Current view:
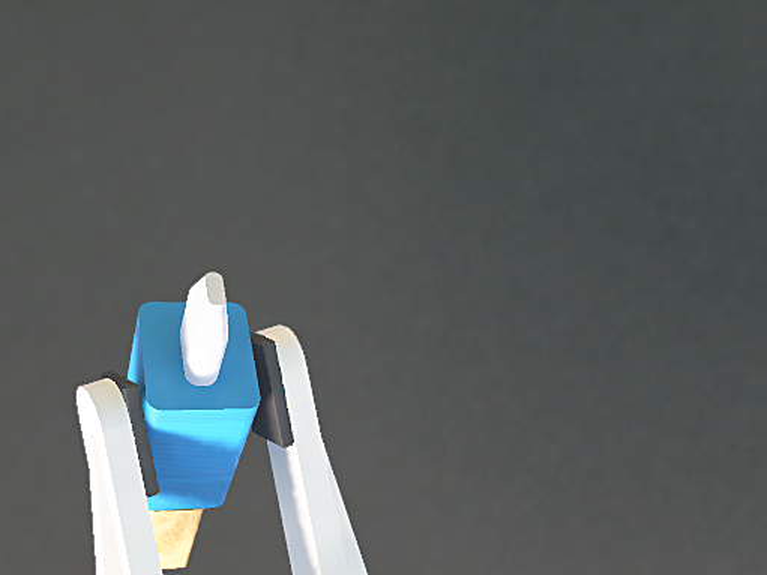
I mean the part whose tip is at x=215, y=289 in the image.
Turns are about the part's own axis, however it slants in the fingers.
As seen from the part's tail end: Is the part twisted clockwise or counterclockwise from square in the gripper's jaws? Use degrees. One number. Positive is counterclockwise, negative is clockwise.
18
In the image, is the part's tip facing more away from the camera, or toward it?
toward
